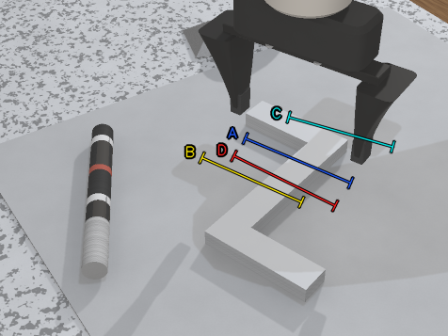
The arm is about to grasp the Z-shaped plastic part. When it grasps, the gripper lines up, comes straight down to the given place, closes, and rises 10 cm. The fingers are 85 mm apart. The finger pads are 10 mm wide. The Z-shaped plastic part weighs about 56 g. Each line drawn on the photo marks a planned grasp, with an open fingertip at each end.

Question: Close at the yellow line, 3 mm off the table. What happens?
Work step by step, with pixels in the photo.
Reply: Open fingertips: (202, 157) and (301, 202)
Way in: clear.
The fingers overlap it by 8 mm from their tips.
Width at the pads: 20 mm
Once gripped, the pads press on it head-on.
Weight: about 56 g
Center of mass: (280, 188), 2 mm horizontally from the middle of where it's gripped
The pads can hold that.
Answer: It's held firmly, and lifts cleanly.
